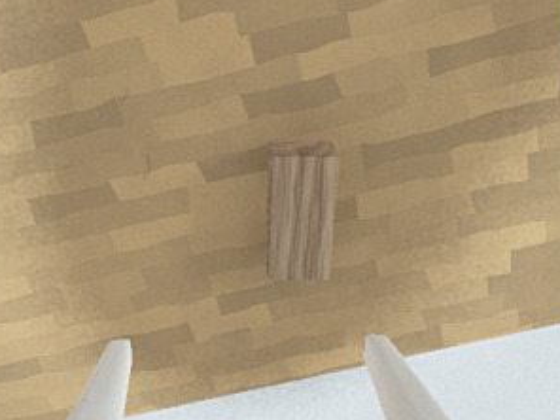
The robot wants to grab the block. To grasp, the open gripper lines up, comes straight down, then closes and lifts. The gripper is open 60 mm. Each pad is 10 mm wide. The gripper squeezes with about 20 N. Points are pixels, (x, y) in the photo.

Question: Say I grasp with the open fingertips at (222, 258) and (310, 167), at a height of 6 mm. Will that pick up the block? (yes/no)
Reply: no
